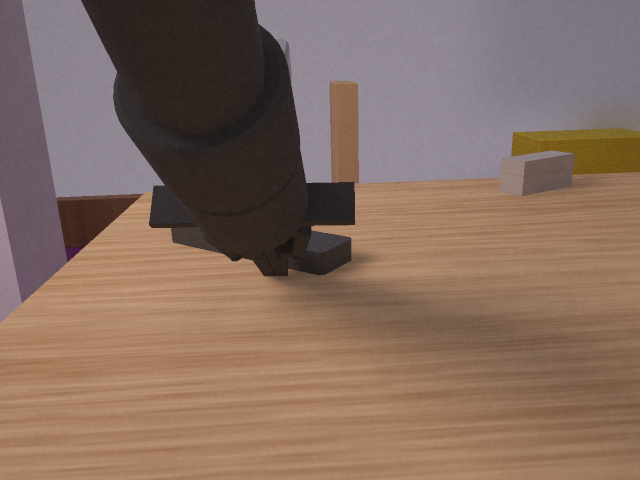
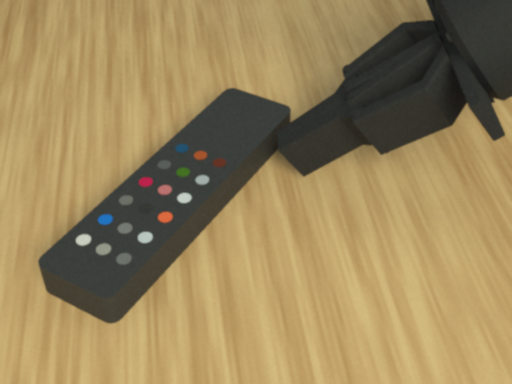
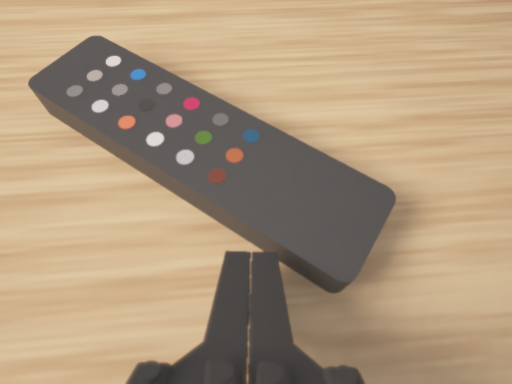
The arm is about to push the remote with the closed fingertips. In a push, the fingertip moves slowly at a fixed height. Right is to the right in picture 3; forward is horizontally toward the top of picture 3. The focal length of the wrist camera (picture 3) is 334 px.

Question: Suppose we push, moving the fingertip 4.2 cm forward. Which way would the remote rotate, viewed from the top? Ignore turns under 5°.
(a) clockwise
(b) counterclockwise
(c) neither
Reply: b

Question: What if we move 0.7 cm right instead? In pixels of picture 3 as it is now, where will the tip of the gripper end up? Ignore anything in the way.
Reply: (269, 279)

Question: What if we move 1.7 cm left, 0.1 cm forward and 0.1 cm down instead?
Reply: (203, 276)

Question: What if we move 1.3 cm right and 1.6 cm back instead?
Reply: (289, 328)
